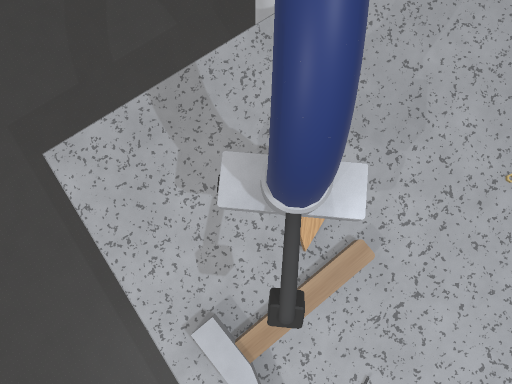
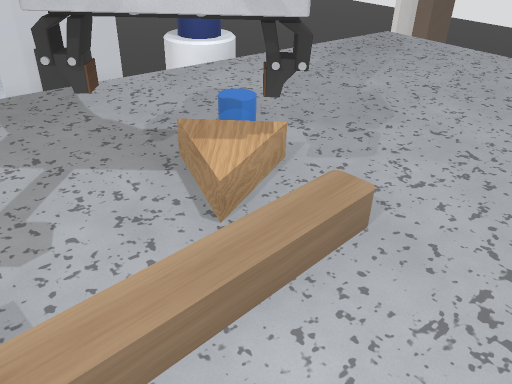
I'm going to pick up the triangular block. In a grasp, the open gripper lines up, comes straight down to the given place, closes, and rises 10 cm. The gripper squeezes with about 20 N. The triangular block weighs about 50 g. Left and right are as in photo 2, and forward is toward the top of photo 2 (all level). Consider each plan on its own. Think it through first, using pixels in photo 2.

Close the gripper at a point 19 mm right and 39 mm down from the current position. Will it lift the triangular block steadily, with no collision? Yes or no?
Open fingertips: (134, 148) and (290, 151)
Their height above the table: 15 mm
Way in: clear.
The fingers overlap it by 12 mm from their tips.
Width at the pads: 61 mm
Once gripped, the pads press on it about 25° from head-on.
Weight: about 50 g
Center of mass: (228, 156), 6 mm horizontally from the middle of where it's gripped
The pads can hold that.
Answer: Yes

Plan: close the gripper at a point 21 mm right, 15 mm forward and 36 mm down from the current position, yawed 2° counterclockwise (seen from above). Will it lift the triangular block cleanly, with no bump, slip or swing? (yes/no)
Open fingertips: (141, 136) and (291, 136)
Their height above the table: 18 mm
Way in: clear.
The fingers overlap it by 9 mm from their tips.
Width at the pads: 74 mm
Once gripped, the pads press on it head-on.
Weight: about 50 g
Center of mass: (228, 156), 23 mm horizontally from the middle of where it's gripped
The pads can hold that.
Answer: yes

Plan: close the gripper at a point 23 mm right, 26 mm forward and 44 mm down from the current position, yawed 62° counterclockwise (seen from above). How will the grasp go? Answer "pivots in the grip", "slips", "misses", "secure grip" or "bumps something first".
Open fingertips: (179, 169) and (255, 117)
Their height above the table: 10 mm
Way in: a finger hits the cylinder at (247, 91).
Answer: bumps something first

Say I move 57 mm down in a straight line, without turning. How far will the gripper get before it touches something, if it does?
Path of the gripper's tip: (179, 90) to (184, 174)
Height above the table: 54 mm to -4 mm
After 28 mm, a finger hits the triangular block at (263, 129).
Answer: About 28 mm

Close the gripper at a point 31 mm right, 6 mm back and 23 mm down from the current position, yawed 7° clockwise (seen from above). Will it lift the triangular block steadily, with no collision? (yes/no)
Open fingertips: (151, 125) and (312, 136)
Their height above the table: 31 mm
Way in: clear.
Between the pads: nothing. They close 4 mm short of it.
Answer: no

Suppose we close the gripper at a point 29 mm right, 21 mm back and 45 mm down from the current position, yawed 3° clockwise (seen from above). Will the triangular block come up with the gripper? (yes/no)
Open fingertips: (145, 170) and (309, 177)
Their height above the table: 9 mm
Way in: clear.
The fingers overlap it by 18 mm from their tips.
Width at the pads: 42 mm
Once gripped, the pads press on it about 25° from head-on.
Weight: about 50 g
Center of mass: (228, 156), 16 mm horizontally from the middle of where it's gripped
The pads can hold that.
Answer: yes

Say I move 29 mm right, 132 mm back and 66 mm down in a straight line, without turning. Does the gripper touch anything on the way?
Path of the gripper's tip: (179, 90) to (211, 343)
Height above the table: 54 mm to -13 mm
After 69 mm, a finger hits the hammer at (288, 192).
Answer: Yes.

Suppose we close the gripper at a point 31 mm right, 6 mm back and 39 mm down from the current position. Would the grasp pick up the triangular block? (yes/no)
Open fingertips: (150, 153) and (309, 155)
Their height above the table: 15 mm
Way in: clear.
The fingers overlap it by 12 mm from their tips.
Width at the pads: 56 mm
Once gripped, the pads press on it about 25° from head-on.
Weight: about 50 g
Center of mass: (228, 156), 1 mm horizontally from the middle of where it's gripped
The pads can hold that.
Answer: yes
